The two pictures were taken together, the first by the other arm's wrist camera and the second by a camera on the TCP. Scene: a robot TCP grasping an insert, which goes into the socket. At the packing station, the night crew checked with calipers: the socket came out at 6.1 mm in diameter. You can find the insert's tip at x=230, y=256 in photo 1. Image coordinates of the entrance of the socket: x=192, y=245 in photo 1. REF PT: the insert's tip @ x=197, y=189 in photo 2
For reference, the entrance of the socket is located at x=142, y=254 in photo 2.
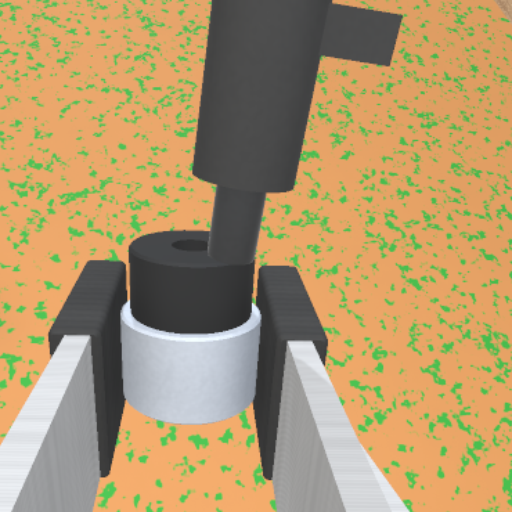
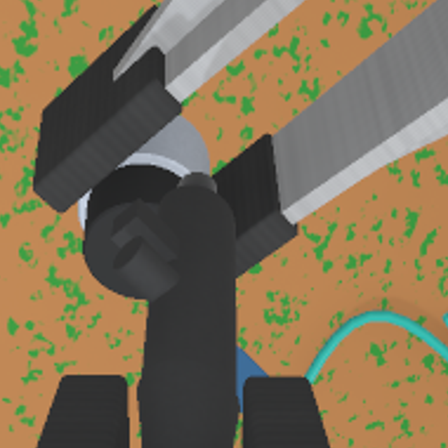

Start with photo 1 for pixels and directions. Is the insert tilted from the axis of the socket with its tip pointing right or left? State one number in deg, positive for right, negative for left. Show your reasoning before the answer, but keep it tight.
Tip at x=230, y=256
20 mm back along its center line: x=261, y=67
If it were straight, that would be at x=240, y=65
The difference has a component of 19.9 px right
At about 9.91 px/mm, that's 19.9 / 9.91 = 2.0 mm
Its tail end leans asin(2.0 / 20) = 6° that way, so its tip points left
Final answer: -6

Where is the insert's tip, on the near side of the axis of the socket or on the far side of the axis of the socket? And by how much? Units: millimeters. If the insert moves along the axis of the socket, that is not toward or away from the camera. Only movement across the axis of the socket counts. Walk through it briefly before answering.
Photo 1: tip at x=230, y=256, socket at x=192, y=245
Photo 2: tip at x=197, y=189, socket at x=142, y=254
Let g be the gap along the axis, d the offset away from photo 1's camera, and s the offset to the right in photo 1
s ≈ 5.0 mm
In photo 1 it looks -1.2 mm out along the axis: 0.96 g + 0.27 d - 0.01 s = -1.2
In photo 2 it looks 7.3 mm across the axis (right is positive): -0.71 d - 0.71 s = 7.3
Solving: g = 3.1 mm, d = -15.3 mm
Final answer: near side, 15.3 mm

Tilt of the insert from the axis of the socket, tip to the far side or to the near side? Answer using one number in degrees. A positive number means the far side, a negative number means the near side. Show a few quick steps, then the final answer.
If it were straight, the insert would be seen about 73° from end-on
It's seen about 70° from end-on
Its tail end leans 73 - 70 = 3° to the near side, so its tip points to the far side
Final answer: +3
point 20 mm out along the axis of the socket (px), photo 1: x=195, y=92
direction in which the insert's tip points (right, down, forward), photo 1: [-0.14, 0.86, 0.49]
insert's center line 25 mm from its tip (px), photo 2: x=193, y=290
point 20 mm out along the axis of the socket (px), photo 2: x=137, y=345
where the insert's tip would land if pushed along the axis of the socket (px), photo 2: x=197, y=176
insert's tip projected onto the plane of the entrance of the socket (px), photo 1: x=229, y=281

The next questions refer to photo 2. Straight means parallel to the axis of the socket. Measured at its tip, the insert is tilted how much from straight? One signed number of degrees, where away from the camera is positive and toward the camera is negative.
+6°

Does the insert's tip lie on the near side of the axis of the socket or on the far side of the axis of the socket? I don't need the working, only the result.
near side

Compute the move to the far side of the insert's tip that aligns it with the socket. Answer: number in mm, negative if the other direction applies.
+14.1
